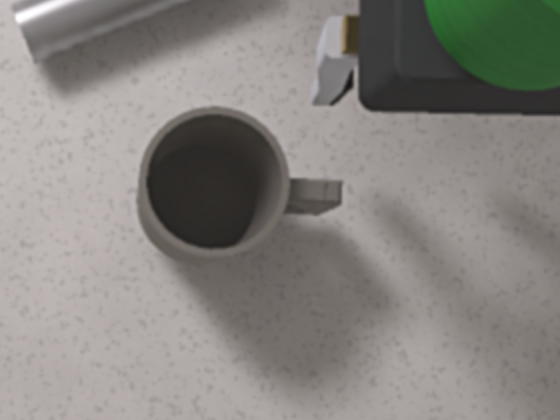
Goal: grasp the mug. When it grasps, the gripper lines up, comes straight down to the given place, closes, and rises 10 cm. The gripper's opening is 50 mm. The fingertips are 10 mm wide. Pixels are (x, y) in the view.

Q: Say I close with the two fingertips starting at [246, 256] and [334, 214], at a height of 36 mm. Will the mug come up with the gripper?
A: No.
